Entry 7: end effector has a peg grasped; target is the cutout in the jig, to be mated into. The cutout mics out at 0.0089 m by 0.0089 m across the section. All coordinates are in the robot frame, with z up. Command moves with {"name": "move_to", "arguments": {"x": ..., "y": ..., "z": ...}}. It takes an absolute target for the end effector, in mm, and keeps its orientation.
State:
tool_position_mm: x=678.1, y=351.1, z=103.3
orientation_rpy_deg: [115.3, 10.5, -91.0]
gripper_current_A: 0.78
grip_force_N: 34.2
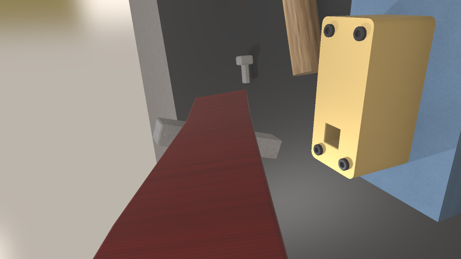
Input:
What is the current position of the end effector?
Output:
x=678.1, y=351.1, z=103.3
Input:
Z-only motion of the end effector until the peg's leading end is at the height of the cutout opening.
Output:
{"name": "move_to", "arguments": {"x": 678.1, "y": 351.1, "z": 75.0}}
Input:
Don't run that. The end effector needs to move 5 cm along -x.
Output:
{"name": "move_to", "arguments": {"x": 628.1, "y": 351.1, "z": 103.3}}
